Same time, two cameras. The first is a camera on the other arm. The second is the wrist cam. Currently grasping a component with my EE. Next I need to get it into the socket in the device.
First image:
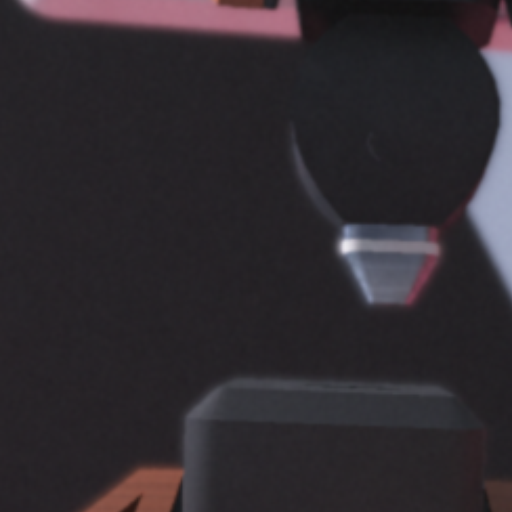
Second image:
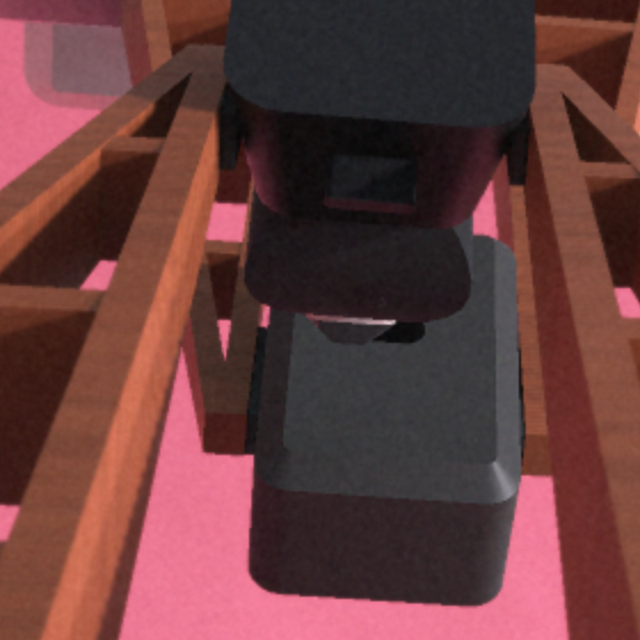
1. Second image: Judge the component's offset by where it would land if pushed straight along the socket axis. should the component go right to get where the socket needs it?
yes
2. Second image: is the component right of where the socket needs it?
no
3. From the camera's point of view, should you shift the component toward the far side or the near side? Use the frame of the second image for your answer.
The far side
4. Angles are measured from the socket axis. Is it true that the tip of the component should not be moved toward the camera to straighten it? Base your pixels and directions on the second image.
No
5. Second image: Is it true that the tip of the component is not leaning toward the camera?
Yes
